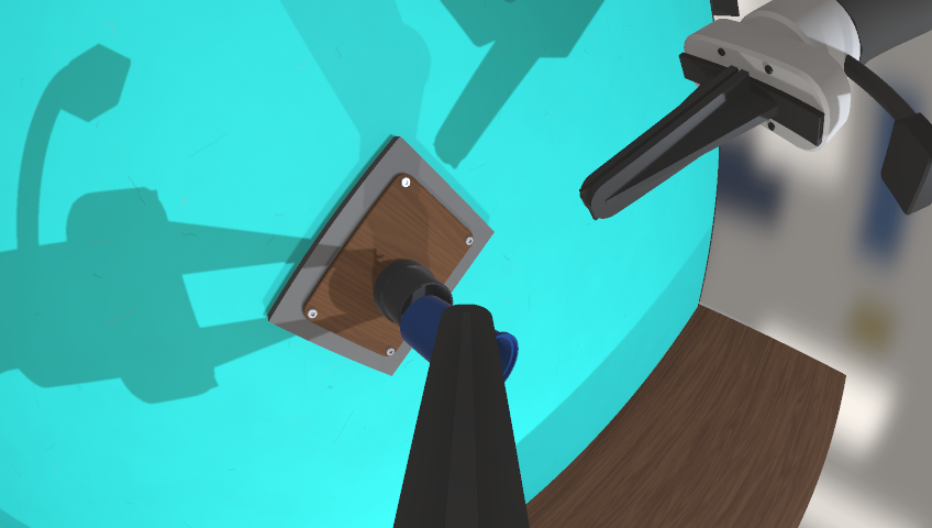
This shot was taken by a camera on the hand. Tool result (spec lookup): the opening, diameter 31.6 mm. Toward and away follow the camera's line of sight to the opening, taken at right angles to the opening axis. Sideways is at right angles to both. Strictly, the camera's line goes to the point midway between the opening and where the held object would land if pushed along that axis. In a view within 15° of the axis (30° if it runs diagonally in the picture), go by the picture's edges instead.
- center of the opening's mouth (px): [427, 311]
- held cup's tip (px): [423, 320]
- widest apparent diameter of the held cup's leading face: 55 px
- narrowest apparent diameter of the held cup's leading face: 38 px
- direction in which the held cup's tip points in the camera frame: [-0.67, -0.31, 0.68]
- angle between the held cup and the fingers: 43 deg
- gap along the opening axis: 5.9 mm
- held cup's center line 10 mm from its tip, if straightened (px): [433, 329]
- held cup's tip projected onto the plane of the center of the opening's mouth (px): [418, 316]

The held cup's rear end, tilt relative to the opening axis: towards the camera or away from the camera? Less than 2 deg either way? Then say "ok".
away

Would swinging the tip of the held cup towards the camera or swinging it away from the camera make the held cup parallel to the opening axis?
away

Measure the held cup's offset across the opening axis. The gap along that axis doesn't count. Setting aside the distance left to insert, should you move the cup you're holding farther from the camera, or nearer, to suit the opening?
Farther

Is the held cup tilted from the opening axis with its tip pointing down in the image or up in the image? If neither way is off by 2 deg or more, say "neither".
down

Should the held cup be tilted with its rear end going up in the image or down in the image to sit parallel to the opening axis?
down
